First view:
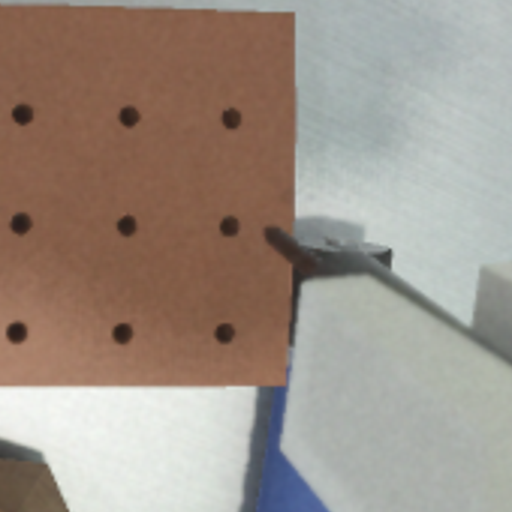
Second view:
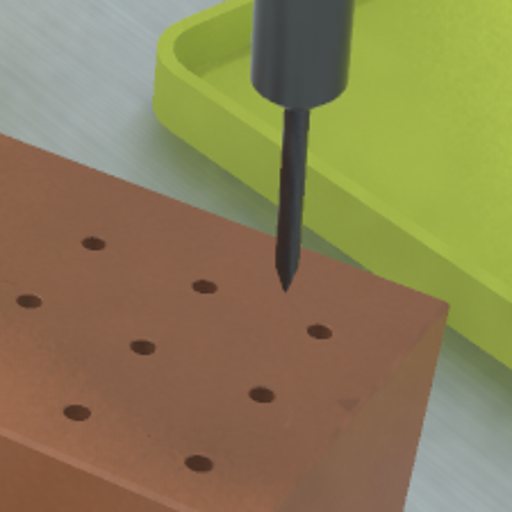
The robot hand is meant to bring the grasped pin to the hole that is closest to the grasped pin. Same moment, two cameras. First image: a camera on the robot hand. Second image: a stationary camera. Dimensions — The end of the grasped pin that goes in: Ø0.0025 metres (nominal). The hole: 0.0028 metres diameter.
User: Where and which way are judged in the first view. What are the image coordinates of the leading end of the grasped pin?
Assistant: [264, 228]
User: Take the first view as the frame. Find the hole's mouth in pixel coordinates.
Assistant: [230, 226]
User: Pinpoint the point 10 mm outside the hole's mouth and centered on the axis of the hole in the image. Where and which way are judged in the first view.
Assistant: [253, 230]
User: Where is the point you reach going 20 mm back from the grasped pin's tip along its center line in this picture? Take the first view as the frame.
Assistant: [319, 273]
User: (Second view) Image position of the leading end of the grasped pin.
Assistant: [285, 291]
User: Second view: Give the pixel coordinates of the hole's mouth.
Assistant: [262, 394]
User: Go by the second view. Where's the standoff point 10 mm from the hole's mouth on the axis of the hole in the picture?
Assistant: [275, 316]
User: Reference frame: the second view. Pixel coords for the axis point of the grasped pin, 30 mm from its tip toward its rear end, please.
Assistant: [300, 55]
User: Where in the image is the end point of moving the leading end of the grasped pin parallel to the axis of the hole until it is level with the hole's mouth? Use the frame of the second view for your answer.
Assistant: [267, 393]
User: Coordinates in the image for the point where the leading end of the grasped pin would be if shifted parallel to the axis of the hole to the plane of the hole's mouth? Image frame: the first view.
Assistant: [233, 223]
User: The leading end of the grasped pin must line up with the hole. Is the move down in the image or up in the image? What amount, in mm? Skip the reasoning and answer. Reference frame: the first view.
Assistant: down, 0.5 mm
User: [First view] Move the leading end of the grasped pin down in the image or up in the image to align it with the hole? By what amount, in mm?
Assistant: down, 0.5 mm
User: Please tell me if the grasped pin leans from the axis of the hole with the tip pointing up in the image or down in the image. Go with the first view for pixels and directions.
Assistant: up
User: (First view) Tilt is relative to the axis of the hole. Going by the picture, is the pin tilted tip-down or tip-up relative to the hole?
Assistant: tip-up
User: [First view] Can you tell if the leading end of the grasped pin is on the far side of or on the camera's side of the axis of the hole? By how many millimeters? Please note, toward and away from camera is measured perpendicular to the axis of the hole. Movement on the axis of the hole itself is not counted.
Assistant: far side, 0.4 mm
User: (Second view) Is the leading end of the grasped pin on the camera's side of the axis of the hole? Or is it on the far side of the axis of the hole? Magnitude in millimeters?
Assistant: far side, 0.2 mm
